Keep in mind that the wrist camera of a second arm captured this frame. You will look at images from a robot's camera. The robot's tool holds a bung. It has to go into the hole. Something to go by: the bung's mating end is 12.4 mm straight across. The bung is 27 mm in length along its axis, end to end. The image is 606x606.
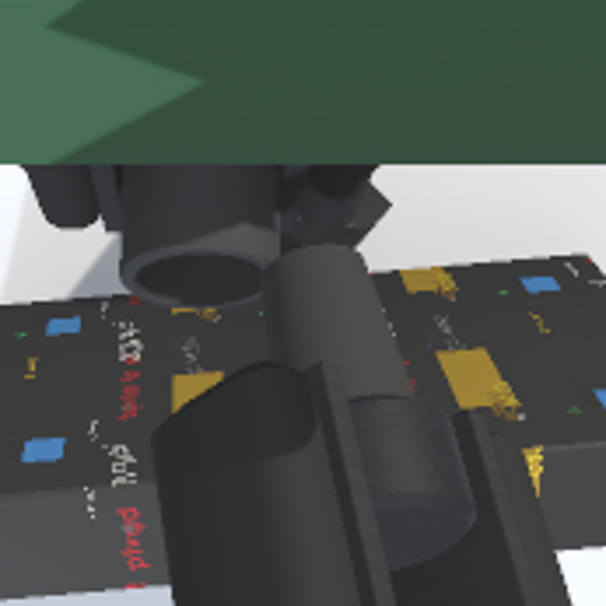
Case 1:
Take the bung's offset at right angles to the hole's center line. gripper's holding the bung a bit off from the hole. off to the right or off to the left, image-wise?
to the right
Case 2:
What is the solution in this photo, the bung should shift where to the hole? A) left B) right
A
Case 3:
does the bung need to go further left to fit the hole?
yes
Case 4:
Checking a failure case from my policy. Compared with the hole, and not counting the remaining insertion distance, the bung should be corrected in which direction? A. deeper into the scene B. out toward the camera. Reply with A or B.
A
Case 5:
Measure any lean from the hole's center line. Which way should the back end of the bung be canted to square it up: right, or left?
It should be canted left.
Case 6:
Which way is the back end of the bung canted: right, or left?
It's canted right.
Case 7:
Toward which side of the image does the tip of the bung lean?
Left
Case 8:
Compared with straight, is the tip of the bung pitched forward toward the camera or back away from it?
The tip is pitched back away from the camera.
